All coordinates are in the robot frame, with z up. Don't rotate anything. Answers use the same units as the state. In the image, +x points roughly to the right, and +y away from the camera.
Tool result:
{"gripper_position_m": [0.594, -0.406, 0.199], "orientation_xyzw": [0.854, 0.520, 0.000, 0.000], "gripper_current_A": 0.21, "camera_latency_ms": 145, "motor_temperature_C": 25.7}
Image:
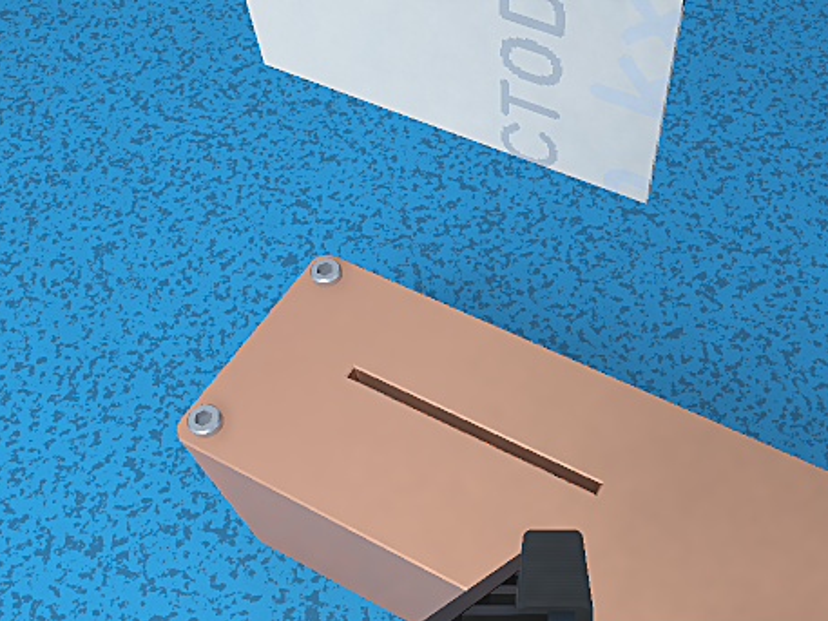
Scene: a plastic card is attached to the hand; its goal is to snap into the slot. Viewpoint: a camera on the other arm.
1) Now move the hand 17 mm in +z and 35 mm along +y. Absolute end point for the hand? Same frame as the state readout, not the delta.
[0.594, -0.371, 0.216]

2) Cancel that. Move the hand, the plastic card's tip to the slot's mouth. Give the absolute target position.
[0.591, -0.410, 0.129]
